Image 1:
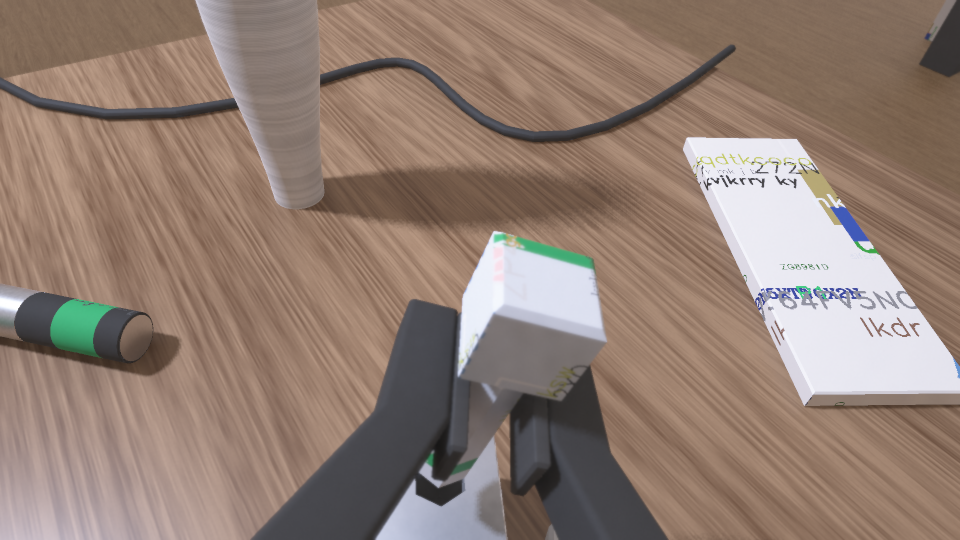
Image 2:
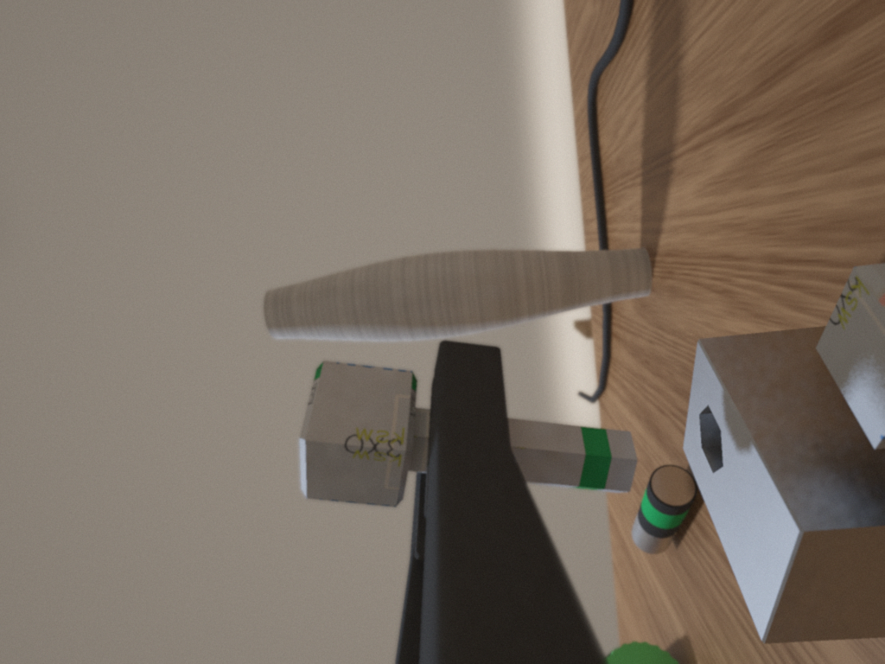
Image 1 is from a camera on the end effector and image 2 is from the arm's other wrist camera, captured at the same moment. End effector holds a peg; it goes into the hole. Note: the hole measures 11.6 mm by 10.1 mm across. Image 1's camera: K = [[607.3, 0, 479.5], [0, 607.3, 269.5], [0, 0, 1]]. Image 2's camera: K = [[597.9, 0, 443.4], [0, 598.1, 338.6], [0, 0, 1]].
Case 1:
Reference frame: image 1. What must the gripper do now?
Tilt the peg's rear end 17 degrees left, pivoting on its tip. Roll it 7 degrees counterclockwise, as seen from its rear end. Shift the peg 3.4 mm away from the camera. Then slide it straight in.

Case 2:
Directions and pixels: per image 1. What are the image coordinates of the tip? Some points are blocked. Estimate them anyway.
[440, 460]

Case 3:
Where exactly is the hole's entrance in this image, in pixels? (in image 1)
[439, 478]

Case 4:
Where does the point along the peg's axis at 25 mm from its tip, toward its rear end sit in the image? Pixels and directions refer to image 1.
[485, 385]

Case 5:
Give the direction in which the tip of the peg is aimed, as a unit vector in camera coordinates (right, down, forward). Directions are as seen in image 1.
[-0.33, 0.68, 0.66]

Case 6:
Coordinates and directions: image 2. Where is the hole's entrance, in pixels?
[710, 439]

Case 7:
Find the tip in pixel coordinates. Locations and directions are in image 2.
[623, 462]

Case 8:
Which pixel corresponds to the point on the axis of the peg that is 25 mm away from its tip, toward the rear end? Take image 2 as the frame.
[470, 446]

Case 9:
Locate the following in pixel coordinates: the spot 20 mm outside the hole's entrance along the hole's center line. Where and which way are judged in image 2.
[586, 449]

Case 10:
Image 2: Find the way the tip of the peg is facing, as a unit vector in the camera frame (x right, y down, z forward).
[0.99, 0.12, 0.08]

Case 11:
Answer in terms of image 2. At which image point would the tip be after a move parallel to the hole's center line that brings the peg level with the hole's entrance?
[718, 454]

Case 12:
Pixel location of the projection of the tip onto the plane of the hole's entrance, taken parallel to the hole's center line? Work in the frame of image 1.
[441, 494]

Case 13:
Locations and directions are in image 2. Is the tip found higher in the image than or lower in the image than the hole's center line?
lower

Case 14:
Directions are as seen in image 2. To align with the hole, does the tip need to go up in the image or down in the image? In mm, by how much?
2.5 mm up

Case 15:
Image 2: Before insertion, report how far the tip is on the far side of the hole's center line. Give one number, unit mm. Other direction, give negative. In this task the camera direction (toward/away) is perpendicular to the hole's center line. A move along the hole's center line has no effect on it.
-2.3

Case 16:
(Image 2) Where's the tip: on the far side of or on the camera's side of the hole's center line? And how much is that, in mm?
2.3 mm to the camera's side
